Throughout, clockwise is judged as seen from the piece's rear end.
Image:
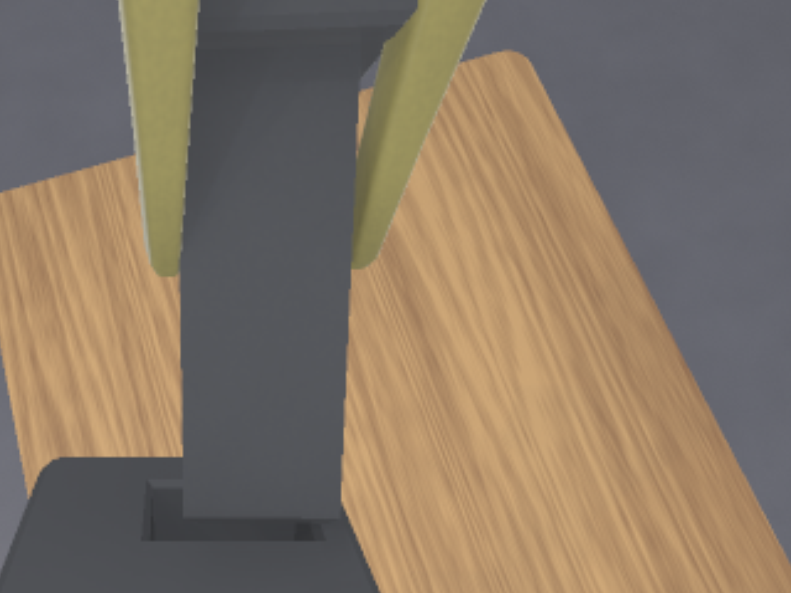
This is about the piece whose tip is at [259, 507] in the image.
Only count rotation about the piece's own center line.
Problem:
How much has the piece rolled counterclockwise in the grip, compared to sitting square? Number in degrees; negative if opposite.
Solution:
-15.3

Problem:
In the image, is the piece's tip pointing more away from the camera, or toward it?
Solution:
away
